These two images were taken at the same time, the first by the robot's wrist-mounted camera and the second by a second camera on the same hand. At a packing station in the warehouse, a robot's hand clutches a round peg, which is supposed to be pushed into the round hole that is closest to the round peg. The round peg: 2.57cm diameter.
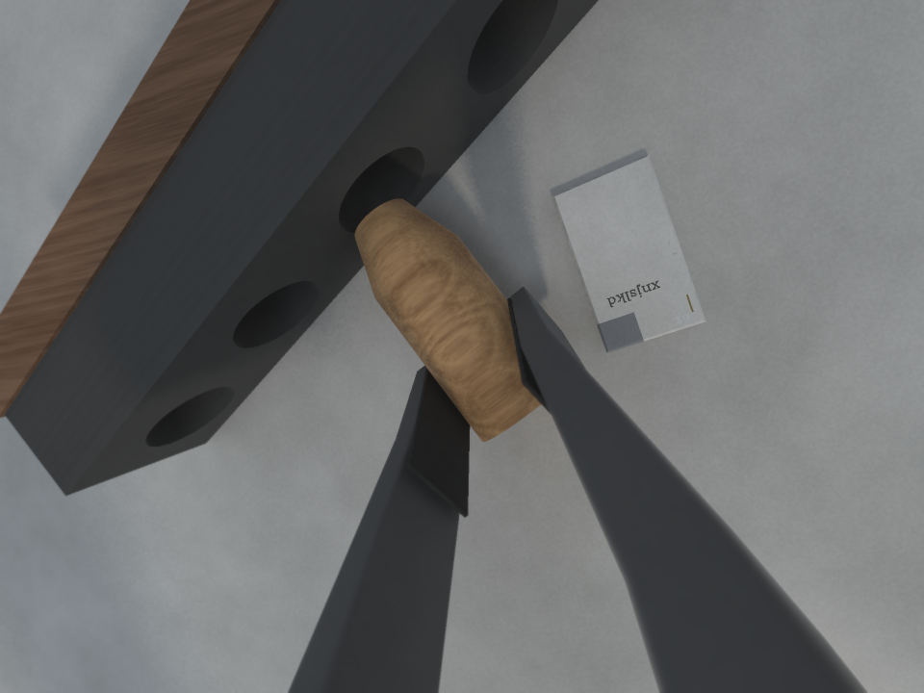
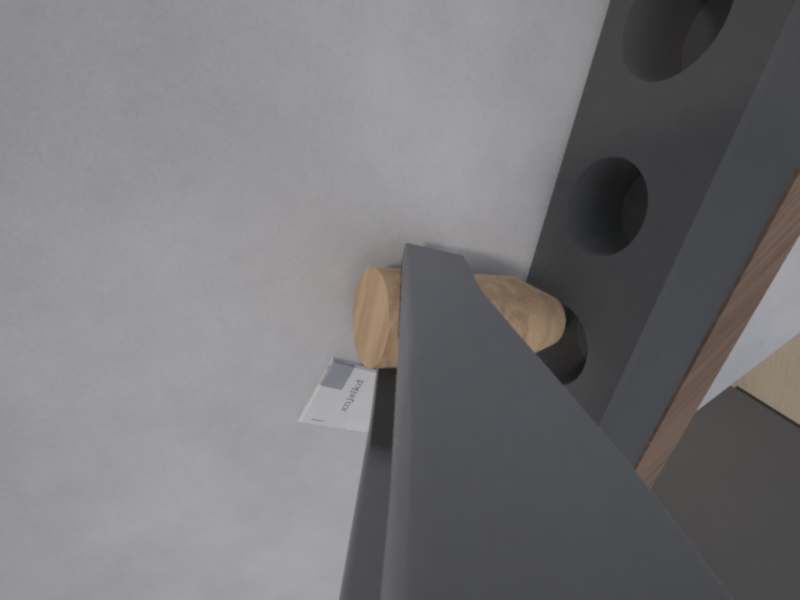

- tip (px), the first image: [380, 220]
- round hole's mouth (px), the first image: [383, 192]
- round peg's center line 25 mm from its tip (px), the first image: [440, 299]
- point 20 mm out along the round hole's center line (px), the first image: [438, 252]
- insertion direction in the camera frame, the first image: [-0.66, -0.74, 0.10]
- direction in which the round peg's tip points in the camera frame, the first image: [-0.60, -0.80, 0.05]
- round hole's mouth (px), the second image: [554, 343]
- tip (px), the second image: [546, 320]
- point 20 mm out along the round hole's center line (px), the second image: [502, 349]
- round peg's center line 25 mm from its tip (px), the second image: [479, 319]
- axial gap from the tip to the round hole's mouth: 2.3 mm
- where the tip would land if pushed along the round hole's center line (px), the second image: [551, 319]
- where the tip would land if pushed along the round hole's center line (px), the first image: [374, 214]
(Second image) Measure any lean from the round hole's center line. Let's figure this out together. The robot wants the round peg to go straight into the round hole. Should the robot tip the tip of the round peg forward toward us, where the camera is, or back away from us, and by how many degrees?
Forward toward us, 2 degrees.
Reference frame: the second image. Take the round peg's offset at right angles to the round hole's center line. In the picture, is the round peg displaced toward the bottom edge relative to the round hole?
No
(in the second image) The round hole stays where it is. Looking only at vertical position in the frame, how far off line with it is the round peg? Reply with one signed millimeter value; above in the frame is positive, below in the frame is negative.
+7.3 mm
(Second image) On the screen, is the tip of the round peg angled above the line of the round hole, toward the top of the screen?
No
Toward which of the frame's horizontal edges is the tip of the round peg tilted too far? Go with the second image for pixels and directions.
Toward the bottom edge
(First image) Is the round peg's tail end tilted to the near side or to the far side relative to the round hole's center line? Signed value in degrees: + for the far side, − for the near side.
2
